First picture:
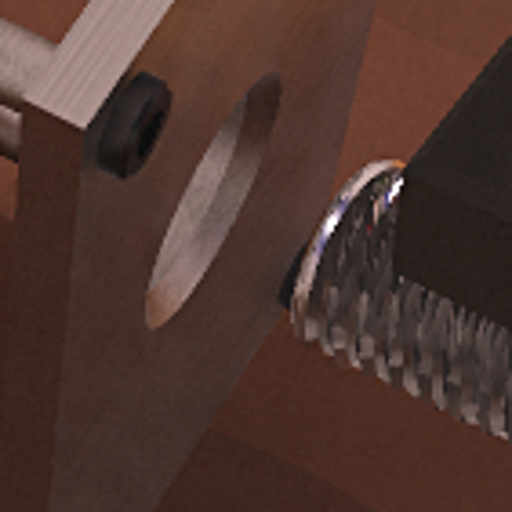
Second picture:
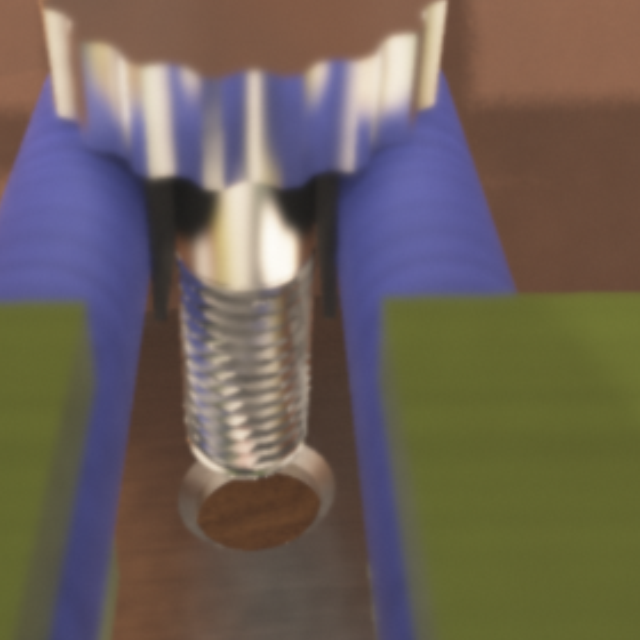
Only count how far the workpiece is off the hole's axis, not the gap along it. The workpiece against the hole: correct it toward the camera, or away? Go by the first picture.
away
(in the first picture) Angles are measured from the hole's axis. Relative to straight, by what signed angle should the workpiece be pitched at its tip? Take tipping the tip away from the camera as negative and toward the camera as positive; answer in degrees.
+14°
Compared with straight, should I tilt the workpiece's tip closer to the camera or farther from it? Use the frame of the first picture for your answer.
Closer to the camera.
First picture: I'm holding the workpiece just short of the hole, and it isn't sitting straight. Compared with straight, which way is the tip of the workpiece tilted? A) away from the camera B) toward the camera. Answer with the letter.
A
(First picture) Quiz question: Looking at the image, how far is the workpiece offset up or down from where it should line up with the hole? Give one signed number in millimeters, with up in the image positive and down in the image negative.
+1.0 mm
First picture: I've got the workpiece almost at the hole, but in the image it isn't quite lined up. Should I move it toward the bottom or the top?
bottom
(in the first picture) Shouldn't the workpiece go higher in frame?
No
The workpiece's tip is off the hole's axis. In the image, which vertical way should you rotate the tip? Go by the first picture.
Up
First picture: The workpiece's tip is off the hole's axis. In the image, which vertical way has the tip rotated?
Down
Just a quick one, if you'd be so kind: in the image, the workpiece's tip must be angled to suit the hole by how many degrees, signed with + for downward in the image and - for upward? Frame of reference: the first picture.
-2°
